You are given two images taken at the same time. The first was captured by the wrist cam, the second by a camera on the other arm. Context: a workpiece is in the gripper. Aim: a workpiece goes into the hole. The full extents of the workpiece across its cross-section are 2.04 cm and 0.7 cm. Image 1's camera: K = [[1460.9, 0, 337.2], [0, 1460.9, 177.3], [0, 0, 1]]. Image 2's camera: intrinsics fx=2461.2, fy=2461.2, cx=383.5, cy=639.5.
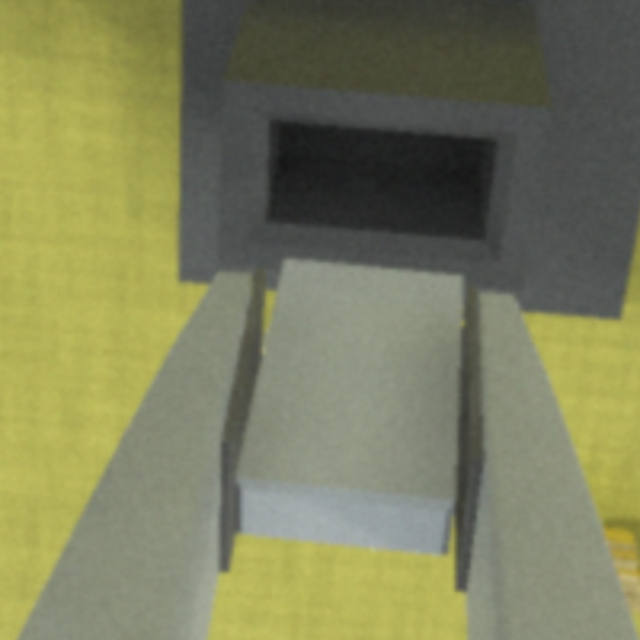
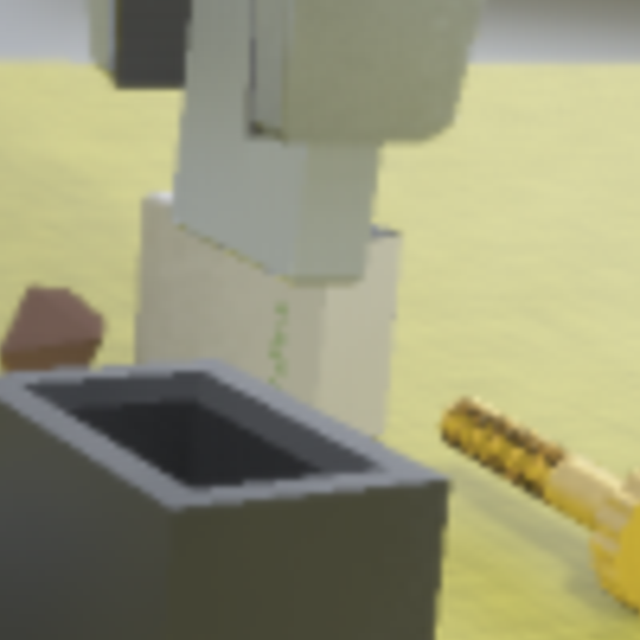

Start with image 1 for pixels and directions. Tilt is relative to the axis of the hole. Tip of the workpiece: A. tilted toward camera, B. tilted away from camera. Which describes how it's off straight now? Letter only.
A
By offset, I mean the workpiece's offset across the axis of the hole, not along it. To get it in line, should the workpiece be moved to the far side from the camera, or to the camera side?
To the camera side, 5.4 mm.
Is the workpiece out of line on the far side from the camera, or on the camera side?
On the far side from the camera, 5.4 mm.
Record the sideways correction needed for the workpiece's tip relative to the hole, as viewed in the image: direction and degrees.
Left, 2°
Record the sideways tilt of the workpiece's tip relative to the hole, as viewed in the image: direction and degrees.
Right, 2°
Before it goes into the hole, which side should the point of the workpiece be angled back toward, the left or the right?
It should be angled back toward the left.
